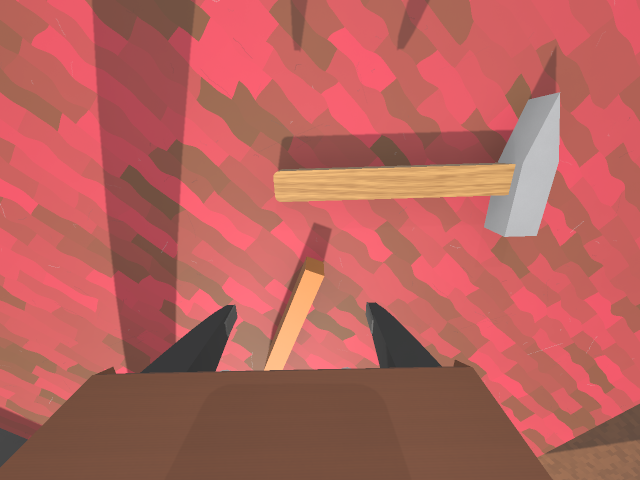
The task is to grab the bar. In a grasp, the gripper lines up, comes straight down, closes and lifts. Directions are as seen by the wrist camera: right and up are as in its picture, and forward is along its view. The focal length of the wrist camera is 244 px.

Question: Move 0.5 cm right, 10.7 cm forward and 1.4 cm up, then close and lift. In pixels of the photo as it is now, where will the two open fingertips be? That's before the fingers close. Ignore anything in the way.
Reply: (279, 263) and (350, 262)

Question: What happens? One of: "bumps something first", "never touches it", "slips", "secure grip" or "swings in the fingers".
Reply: secure grip
